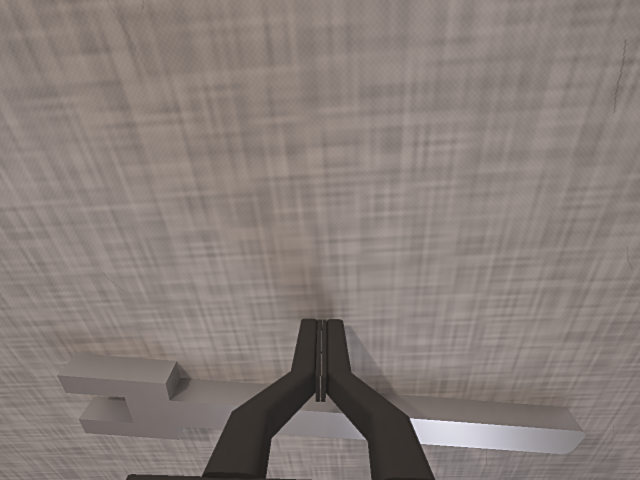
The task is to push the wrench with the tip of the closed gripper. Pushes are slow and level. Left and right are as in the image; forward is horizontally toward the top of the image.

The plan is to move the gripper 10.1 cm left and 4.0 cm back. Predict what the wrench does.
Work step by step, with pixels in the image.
The push goes from (321, 331) to (123, 385).
In the image, it goes mostly left.
The center of mass is at (307, 411).
The push's line passes above the center of mass.
Pushing left, above the center of mass, turns it counterclockwise.
Answer: It slides, and turns counterclockwise by about 10° (seen from above).
